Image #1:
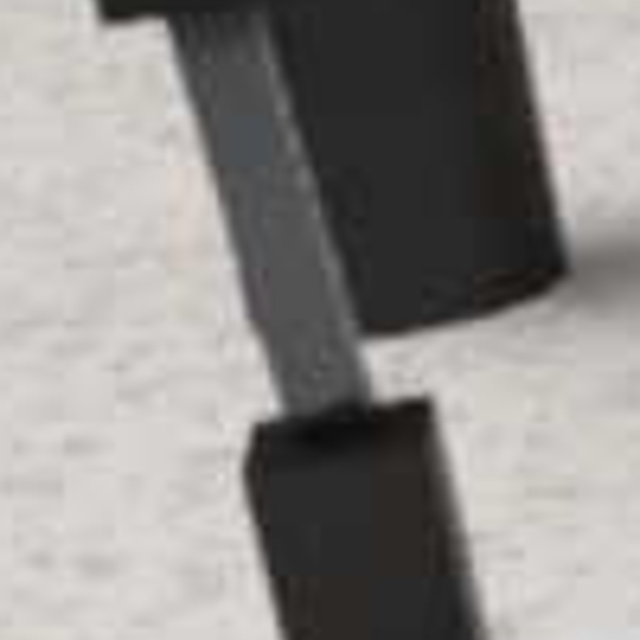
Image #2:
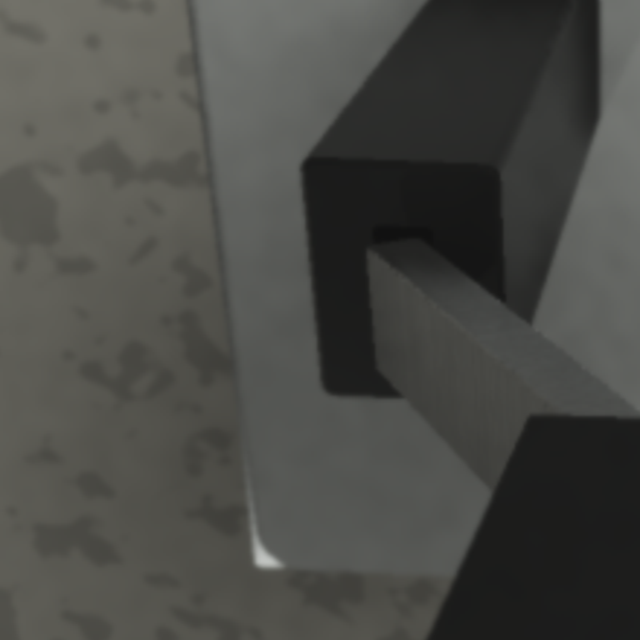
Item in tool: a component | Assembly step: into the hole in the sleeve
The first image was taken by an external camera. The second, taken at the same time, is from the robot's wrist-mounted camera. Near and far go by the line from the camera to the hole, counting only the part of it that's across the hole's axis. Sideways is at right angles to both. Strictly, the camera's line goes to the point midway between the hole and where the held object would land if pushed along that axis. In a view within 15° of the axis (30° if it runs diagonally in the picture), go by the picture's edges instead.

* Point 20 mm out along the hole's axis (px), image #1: [288, 229]
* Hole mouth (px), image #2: [406, 287]
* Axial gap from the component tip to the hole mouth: 2.3 mm
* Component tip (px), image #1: [331, 409]

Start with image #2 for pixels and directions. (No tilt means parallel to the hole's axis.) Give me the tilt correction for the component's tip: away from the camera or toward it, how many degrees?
Toward the camera, 23°
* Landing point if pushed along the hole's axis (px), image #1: [336, 431]
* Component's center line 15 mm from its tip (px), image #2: [486, 384]
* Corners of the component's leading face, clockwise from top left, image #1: [283, 420], [370, 393], [378, 398], [292, 424]
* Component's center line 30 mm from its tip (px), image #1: [237, 98]
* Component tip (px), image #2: [397, 303]
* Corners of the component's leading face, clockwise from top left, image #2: [365, 245], [419, 236], [429, 359], [375, 370]
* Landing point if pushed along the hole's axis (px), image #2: [406, 286]

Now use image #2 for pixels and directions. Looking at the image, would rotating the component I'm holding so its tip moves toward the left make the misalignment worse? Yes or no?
Yes

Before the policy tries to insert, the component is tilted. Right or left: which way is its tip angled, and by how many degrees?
Left, 24 degrees
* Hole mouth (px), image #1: [337, 431]
